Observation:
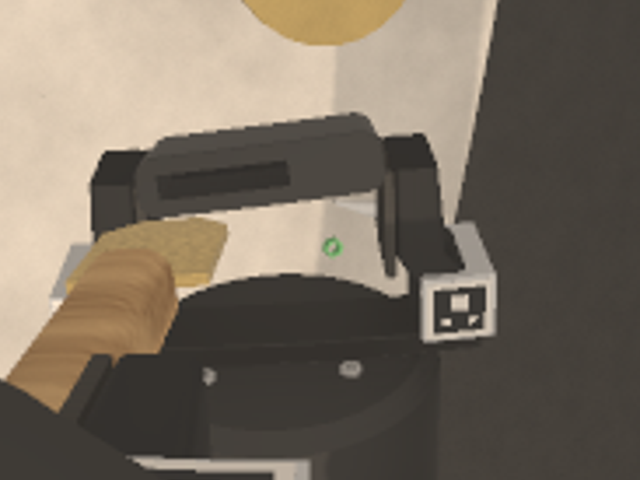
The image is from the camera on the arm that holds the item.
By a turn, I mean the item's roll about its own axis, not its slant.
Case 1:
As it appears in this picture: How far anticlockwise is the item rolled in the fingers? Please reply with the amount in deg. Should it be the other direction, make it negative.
6
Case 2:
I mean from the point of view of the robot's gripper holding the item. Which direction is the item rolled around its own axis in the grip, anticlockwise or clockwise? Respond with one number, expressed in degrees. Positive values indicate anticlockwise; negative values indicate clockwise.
6
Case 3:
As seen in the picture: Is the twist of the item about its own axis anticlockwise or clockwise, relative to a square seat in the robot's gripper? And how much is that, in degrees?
6 degrees anticlockwise
